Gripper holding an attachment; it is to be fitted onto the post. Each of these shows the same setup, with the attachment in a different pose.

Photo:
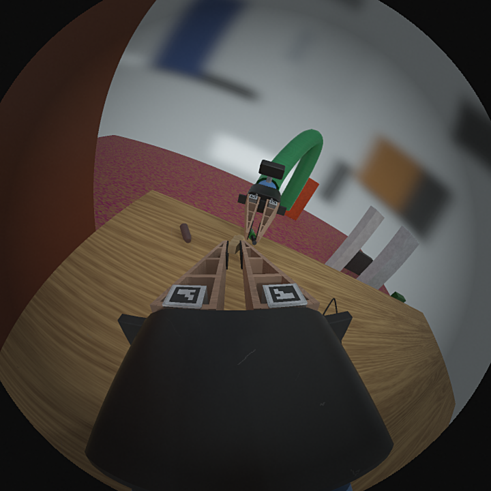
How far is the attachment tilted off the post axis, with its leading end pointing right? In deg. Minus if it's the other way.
+3

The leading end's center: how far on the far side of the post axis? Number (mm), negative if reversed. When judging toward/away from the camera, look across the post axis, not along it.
-14.2

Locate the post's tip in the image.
(254, 242)

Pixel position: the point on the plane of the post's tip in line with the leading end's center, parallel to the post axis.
(239, 237)

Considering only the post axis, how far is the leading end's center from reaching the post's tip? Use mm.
Hard to tell at this size: about 10 to 37 mm. A closer look would help.

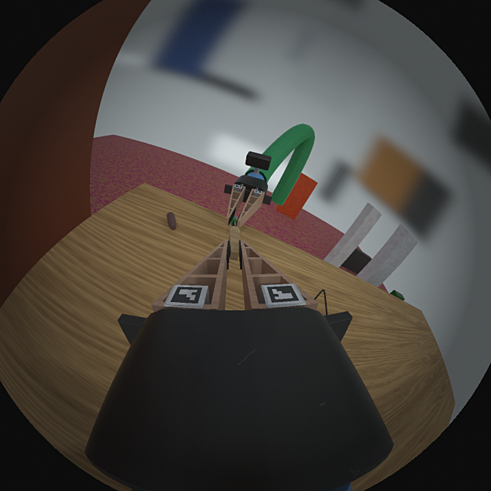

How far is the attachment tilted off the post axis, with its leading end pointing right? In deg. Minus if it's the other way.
0

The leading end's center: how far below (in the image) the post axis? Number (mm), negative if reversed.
0.0

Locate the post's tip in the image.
(234, 227)

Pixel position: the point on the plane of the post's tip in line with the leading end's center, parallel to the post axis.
(234, 227)

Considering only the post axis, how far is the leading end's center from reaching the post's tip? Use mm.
Hard to tell from nearly end-on: about 20 to 48 mm. A side view would settle it.

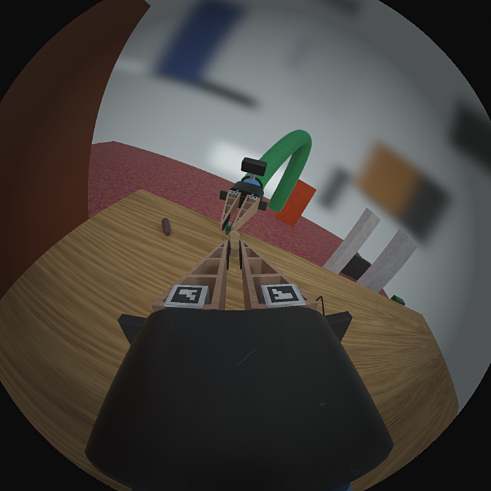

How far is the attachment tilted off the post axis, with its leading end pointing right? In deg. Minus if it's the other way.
0

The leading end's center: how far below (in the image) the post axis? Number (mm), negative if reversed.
-0.3

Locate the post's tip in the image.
(227, 233)

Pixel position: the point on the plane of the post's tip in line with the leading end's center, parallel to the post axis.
(233, 232)

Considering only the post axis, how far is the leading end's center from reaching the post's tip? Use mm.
Hard to tell from nearly end-on: about 15 to 42 mm. A side view would settle it.

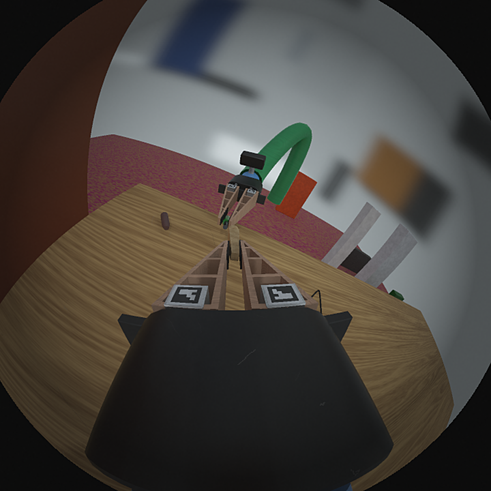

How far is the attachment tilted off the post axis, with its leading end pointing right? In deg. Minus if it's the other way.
-1

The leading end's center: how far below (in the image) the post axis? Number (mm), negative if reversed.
-1.1

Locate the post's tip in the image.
(225, 227)

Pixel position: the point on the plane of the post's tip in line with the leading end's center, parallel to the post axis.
(233, 226)

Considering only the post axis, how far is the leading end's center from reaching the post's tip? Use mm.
Hard to tell from nearly end-on: about 19 to 47 mm. A side view would settle it.

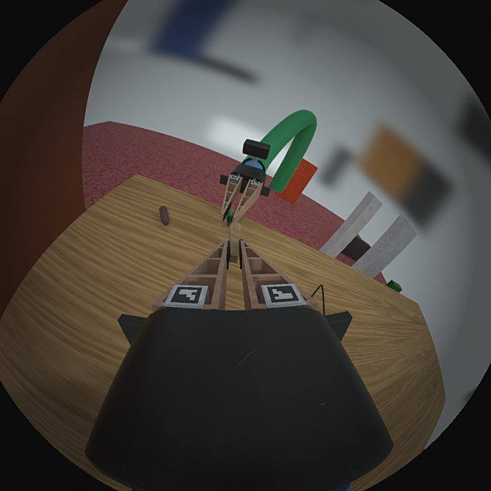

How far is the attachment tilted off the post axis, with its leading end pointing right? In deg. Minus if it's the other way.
+1

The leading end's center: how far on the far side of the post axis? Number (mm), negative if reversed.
+0.6

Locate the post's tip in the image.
(228, 224)

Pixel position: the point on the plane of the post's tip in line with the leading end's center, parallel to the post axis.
(234, 224)

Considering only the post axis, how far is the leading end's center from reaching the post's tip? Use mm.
Hard to tell at this size: about 6 to 32 mm. A closer look would help.

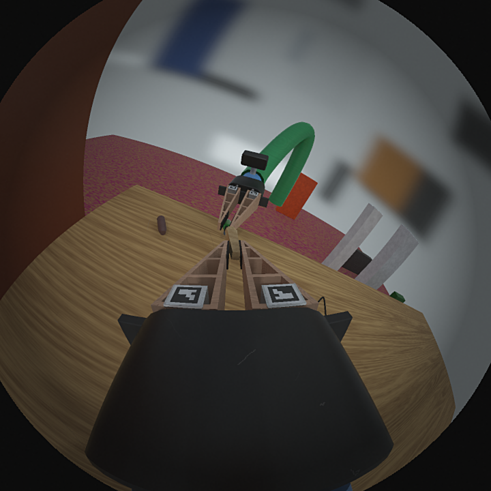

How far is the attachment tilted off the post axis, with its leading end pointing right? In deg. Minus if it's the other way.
-4

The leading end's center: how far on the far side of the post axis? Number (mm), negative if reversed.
-3.4

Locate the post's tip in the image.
(225, 233)

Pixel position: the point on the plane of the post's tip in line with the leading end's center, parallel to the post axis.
(230, 231)

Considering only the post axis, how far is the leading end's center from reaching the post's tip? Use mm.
Hard to tell at this size: about 0 to 22 mm. A closer look would help.

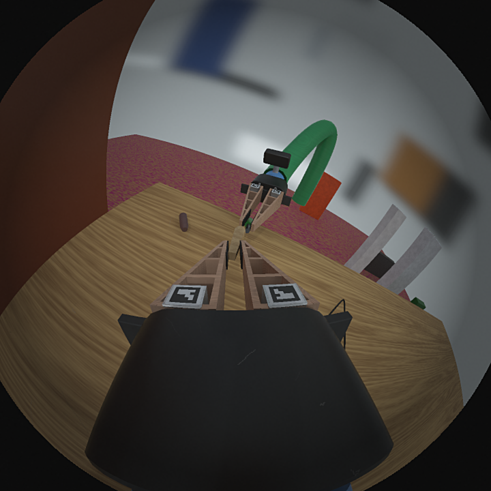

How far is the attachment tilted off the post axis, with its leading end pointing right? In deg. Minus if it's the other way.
-1

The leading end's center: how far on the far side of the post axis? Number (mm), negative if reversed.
+2.8

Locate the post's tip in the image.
(247, 230)

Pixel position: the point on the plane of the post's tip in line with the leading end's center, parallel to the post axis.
(240, 230)

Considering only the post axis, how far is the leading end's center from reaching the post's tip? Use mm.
Hard to tell at this size: about 0 to 23 mm. A closer look would help.

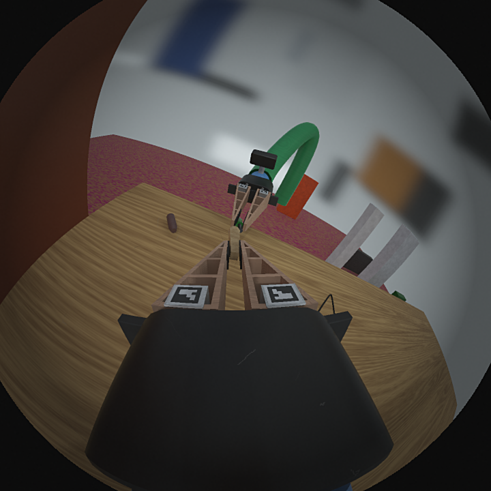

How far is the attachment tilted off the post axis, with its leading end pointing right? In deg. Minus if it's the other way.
0

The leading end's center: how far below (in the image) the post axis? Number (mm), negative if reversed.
+0.5

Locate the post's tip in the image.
(240, 230)

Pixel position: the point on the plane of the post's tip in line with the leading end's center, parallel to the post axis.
(234, 230)

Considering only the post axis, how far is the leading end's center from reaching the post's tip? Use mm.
Hard to tell from nearly end-on: about 0 to 23 mm. A side view would settle it.
